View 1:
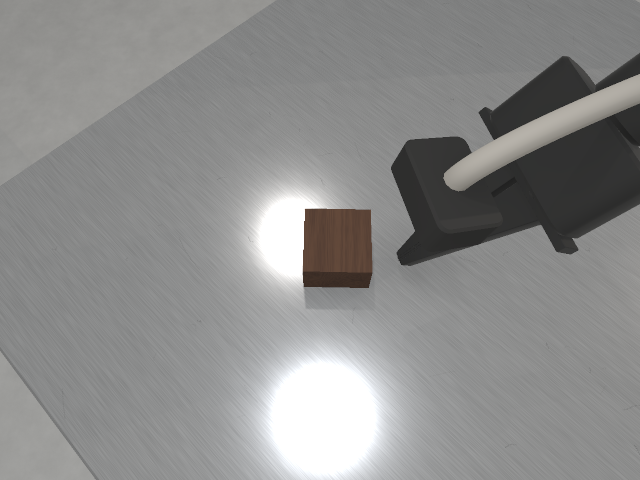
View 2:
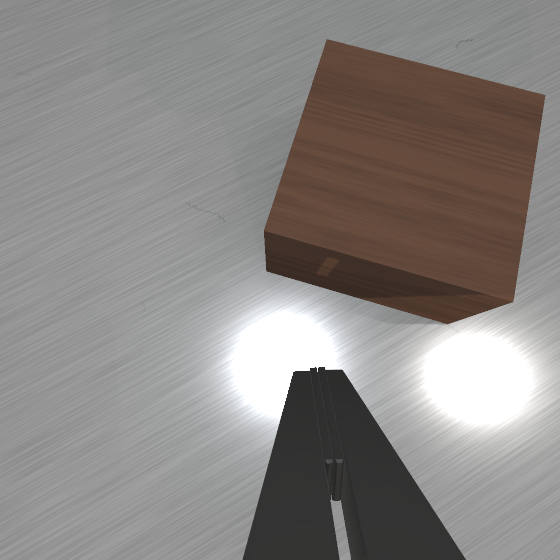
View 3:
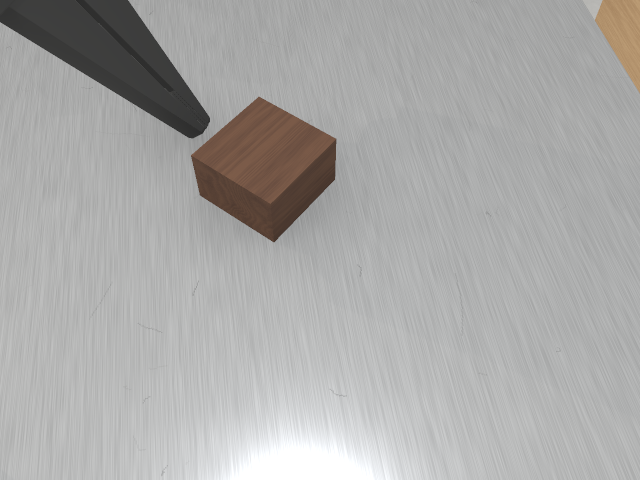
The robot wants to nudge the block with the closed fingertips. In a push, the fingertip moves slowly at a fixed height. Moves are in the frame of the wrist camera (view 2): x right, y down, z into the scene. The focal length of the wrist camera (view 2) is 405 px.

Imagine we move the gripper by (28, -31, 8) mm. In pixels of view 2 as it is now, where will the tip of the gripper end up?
(424, 252)

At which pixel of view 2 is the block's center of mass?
(391, 192)

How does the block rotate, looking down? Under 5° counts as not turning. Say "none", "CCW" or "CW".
CCW

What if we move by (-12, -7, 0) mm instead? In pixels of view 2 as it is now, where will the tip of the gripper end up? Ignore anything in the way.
(263, 355)

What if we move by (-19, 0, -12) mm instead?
(225, 400)

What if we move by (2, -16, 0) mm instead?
(325, 314)
